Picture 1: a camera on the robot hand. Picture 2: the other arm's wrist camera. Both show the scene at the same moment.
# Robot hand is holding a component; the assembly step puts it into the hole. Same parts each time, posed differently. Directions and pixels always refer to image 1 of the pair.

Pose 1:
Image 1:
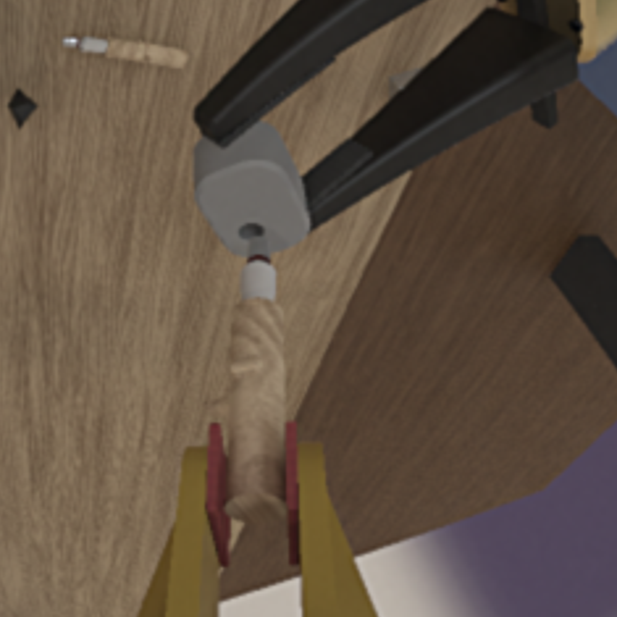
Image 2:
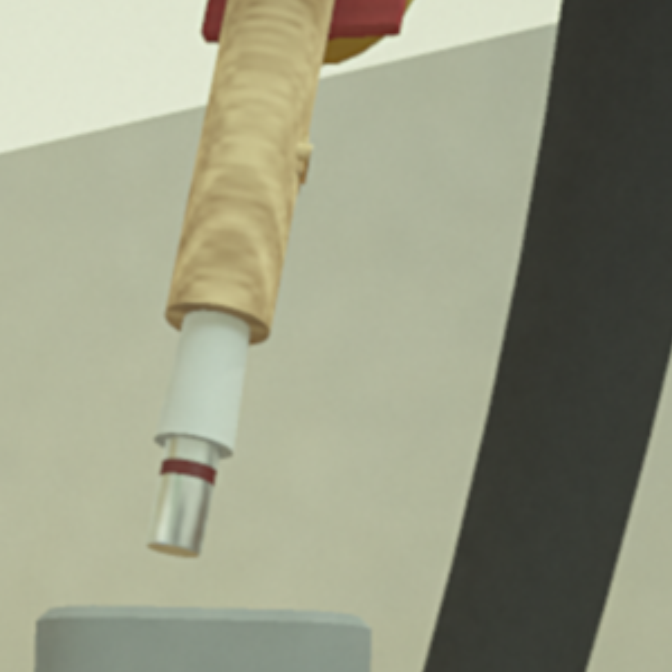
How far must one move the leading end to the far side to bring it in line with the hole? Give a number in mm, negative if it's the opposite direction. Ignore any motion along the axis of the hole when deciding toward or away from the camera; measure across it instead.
2.7
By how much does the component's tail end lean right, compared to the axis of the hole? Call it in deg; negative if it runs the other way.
-5
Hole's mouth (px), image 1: [251, 233]

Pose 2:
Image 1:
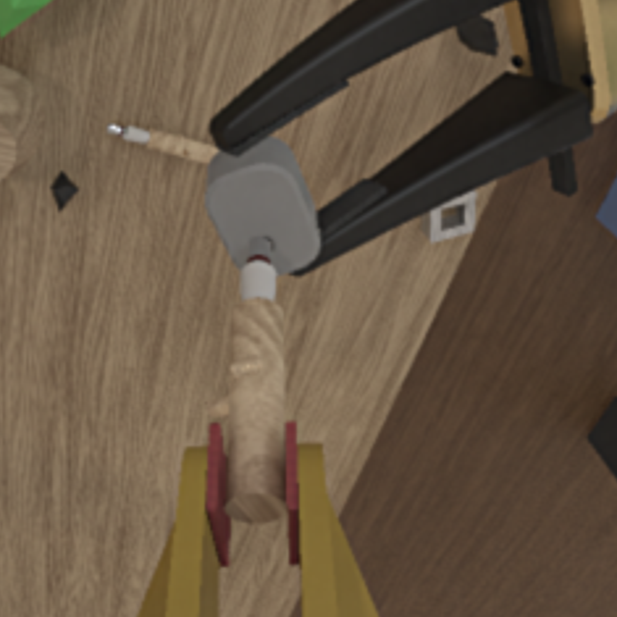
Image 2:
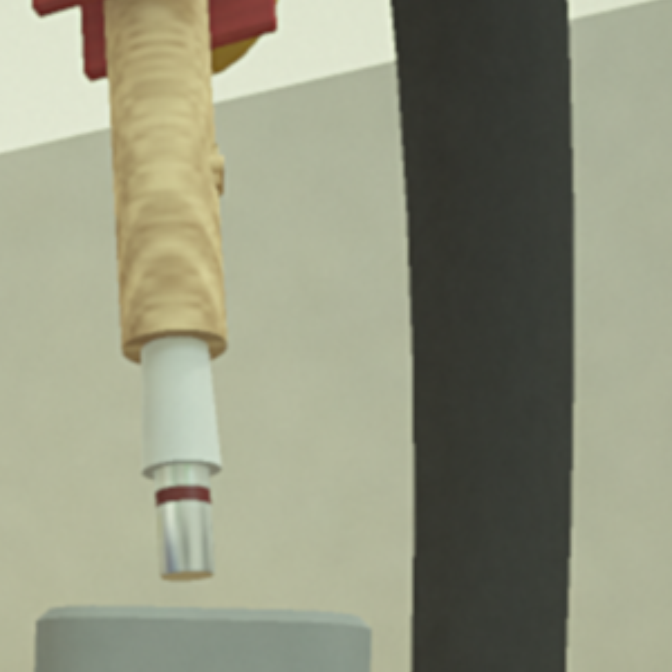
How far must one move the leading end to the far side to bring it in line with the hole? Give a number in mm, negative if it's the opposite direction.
3.7
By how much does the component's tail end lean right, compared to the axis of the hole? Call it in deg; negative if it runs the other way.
-2
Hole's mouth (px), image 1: [260, 247]

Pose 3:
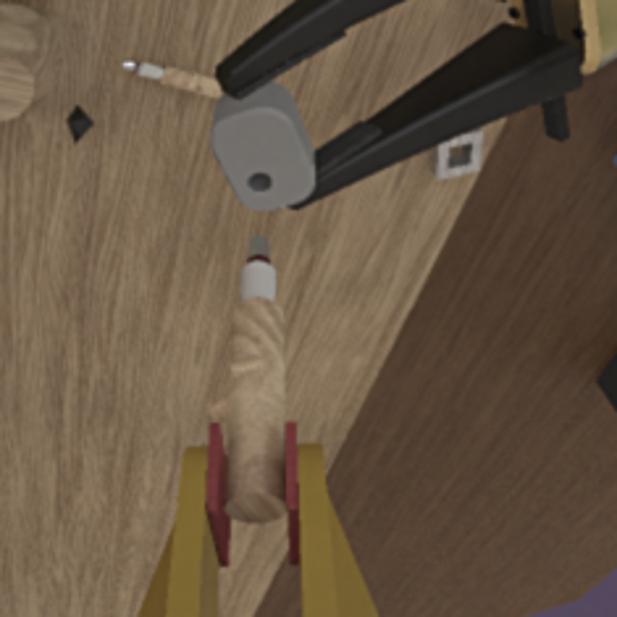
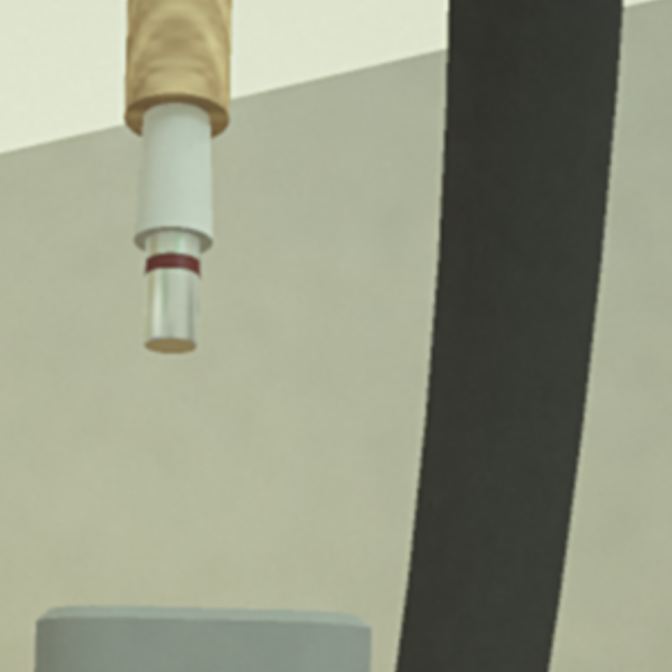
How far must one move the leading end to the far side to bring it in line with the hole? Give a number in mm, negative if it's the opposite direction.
1.5
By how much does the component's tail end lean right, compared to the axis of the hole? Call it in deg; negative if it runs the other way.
0
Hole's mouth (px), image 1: [260, 183]

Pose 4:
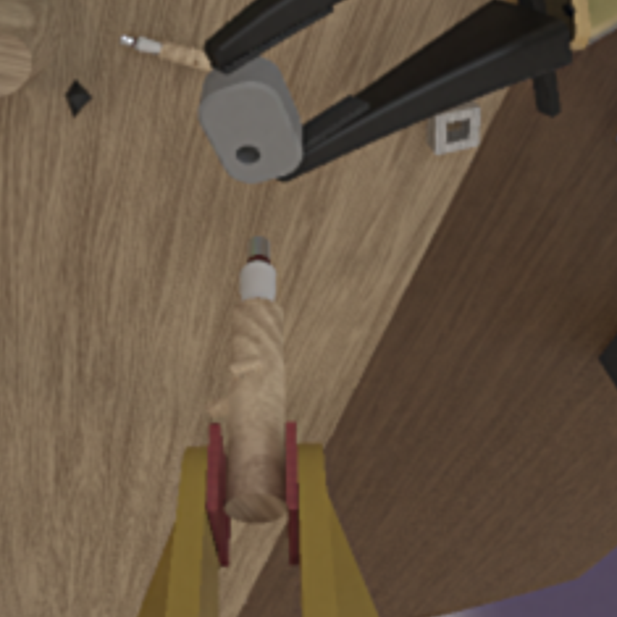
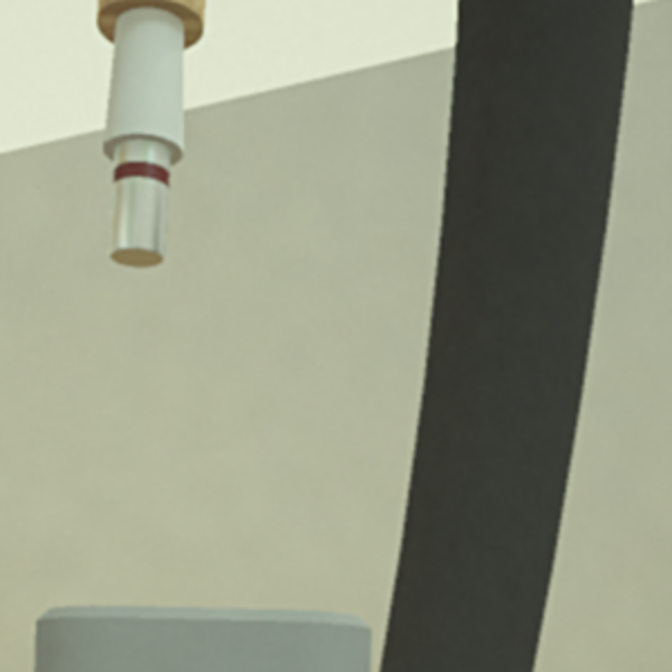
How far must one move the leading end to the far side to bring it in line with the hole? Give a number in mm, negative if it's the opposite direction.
-0.7
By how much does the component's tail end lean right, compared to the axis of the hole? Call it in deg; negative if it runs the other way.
0
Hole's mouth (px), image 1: [248, 155]

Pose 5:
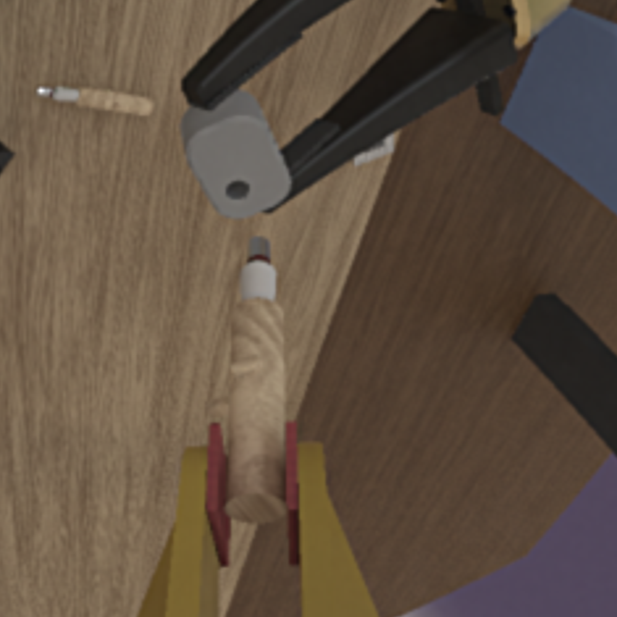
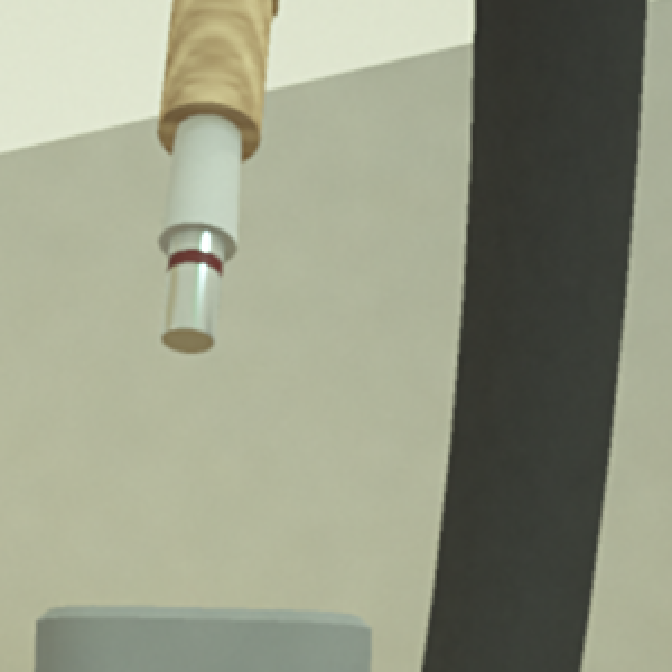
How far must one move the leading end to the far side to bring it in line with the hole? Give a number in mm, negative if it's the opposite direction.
3.3
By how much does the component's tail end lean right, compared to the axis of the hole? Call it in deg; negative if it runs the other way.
-11
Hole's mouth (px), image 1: [237, 190]
